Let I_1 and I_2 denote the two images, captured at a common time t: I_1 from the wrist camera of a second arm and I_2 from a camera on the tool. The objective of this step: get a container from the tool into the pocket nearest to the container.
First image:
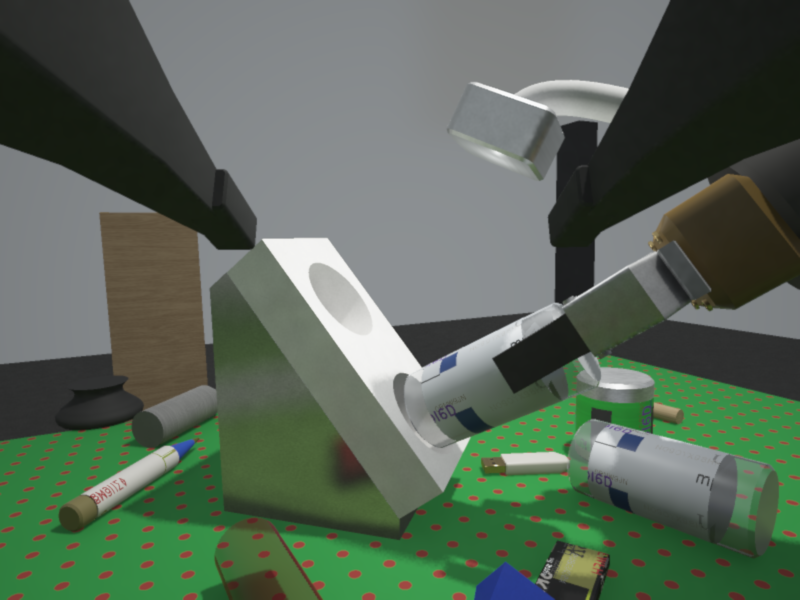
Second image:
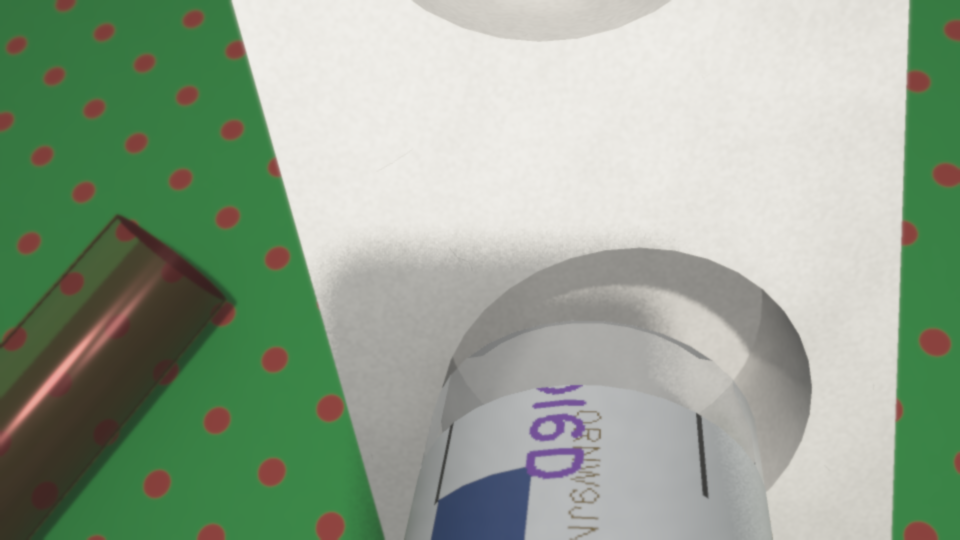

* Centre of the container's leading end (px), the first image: (426, 410)
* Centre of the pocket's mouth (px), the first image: (423, 411)
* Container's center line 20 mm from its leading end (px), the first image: (459, 395)
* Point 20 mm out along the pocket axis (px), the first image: (454, 390)
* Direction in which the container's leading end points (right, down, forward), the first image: [-0.77, 0.45, 0.46]
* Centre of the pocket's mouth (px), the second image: (625, 413)
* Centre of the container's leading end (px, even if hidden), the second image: (591, 433)
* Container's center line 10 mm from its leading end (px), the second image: (588, 496)
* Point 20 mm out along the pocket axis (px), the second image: (650, 523)
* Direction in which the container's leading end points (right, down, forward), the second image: [0.12, -0.59, 0.80]
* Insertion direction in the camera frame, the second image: [0.00, -0.46, 0.89]
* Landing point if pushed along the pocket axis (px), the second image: (588, 415)
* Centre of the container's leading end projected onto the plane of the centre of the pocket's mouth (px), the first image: (420, 413)
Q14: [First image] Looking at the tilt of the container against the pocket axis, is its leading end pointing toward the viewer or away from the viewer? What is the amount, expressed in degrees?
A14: 8° away
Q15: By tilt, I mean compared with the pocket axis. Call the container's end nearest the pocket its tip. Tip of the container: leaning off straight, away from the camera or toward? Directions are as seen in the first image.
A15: Away
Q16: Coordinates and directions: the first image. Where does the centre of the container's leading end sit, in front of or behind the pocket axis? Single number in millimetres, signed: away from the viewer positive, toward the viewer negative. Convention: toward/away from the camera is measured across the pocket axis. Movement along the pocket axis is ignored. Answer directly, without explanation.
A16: -4.7
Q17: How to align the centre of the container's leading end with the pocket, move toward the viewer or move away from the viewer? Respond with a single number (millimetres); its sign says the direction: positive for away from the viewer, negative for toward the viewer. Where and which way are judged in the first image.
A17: 4.7
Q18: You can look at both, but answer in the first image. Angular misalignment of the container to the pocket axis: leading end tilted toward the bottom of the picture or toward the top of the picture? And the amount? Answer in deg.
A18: 9° up
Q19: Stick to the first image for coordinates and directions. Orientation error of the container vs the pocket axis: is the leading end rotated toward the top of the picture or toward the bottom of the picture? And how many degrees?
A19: 9° up
